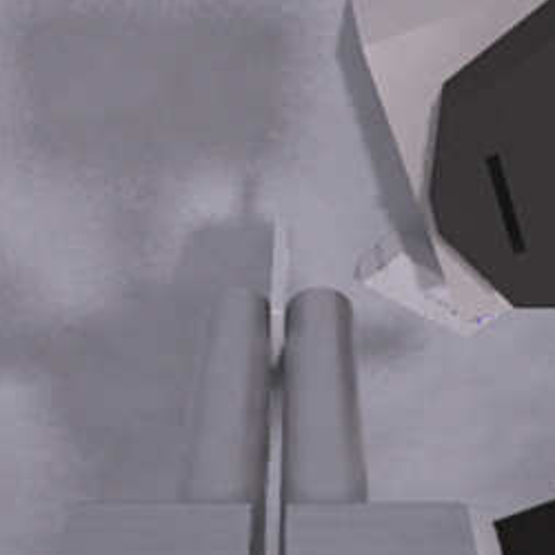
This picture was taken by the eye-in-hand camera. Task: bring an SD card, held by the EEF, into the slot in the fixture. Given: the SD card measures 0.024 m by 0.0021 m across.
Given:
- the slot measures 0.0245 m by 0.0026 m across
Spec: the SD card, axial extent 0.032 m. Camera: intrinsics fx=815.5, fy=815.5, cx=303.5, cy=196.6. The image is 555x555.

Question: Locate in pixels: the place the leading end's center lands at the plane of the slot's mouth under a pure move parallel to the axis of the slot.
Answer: (283, 231)

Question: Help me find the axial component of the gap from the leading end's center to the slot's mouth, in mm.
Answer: 7.6 mm

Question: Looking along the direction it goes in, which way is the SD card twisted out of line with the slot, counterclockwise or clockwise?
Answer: It's twisted 21° clockwise out of line.

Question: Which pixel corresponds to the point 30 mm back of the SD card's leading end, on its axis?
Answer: (278, 360)

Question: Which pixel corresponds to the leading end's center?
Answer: (282, 253)

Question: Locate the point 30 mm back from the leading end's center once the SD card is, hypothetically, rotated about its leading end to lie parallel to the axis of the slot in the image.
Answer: (278, 360)

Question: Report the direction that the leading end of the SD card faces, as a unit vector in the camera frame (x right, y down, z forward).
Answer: [0.00, -0.53, 0.85]

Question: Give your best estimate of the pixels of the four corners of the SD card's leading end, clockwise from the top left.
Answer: (276, 201), (287, 201), (288, 301), (278, 301)

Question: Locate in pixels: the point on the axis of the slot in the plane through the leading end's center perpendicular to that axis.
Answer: (514, 227)

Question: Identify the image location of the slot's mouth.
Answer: (506, 205)
